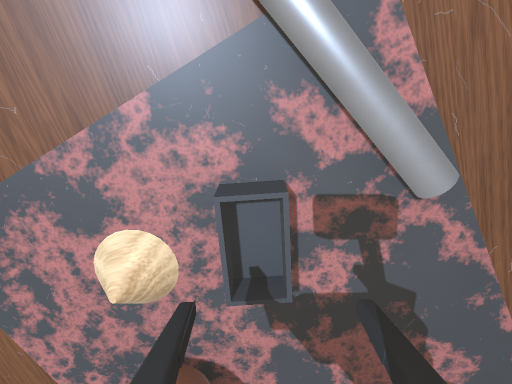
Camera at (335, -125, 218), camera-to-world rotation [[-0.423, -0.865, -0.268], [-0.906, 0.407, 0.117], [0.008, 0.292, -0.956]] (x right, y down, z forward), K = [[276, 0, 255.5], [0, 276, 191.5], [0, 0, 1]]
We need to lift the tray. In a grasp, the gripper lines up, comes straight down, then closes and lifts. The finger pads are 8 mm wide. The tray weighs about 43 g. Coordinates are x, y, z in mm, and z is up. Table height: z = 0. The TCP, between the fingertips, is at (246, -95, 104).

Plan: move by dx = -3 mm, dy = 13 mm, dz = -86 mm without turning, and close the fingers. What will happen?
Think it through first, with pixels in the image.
Open fingertips: (204, 241) and (303, 239)
Their height above the table: 18 mm
Way in: clear.
The fingers overlap it by 16 mm from their tips.
Width at the pads: 52 mm
Once gripped, the pads press on it head-on.
Weight: about 43 g
Center of mass: (255, 240), 3 mm horizontally from the middle of where it's gripped
The pads can hold that.
Answer: It's held firmly, and lifts cleanly.

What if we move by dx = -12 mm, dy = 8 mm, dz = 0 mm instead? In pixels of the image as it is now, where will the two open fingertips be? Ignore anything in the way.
(193, 329) and (349, 327)

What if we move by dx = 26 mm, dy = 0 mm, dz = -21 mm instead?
(179, 243) and (326, 241)

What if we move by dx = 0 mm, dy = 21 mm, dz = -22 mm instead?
(170, 294) and (308, 292)

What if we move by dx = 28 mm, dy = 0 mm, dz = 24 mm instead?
(148, 295) and (355, 292)
